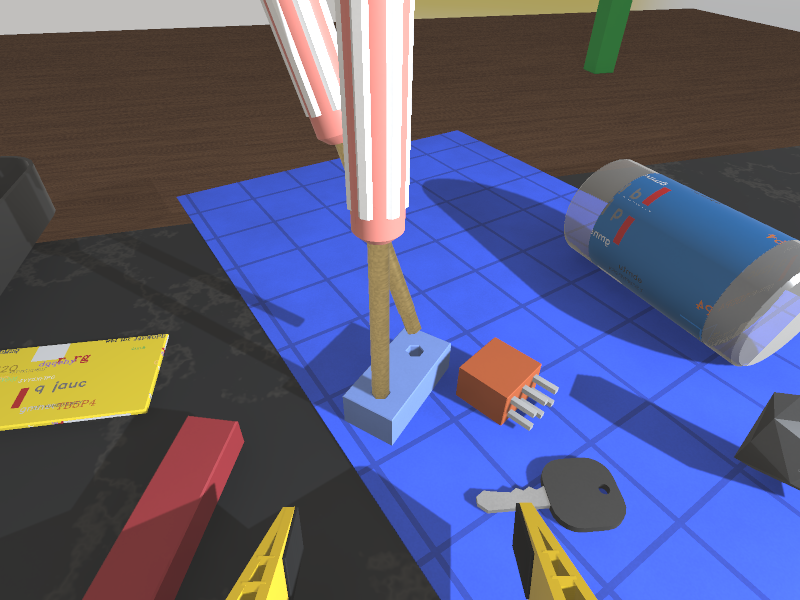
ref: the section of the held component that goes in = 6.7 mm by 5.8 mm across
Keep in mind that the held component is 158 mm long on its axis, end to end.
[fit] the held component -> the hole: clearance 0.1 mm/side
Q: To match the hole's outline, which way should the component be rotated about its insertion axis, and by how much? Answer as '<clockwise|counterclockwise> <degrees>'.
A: counterclockwise 10

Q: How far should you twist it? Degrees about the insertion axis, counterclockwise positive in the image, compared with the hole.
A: +10

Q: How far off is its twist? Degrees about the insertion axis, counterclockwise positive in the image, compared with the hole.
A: -10

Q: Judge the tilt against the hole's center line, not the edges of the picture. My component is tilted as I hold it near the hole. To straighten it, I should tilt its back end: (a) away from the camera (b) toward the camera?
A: b

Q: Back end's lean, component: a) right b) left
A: b

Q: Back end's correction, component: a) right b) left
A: a

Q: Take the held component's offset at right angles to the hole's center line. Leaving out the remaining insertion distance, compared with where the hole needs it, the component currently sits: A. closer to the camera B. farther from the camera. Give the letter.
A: A

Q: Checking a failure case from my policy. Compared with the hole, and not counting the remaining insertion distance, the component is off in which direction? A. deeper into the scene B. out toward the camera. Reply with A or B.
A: B

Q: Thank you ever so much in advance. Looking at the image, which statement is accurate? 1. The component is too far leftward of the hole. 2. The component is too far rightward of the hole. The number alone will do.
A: 1
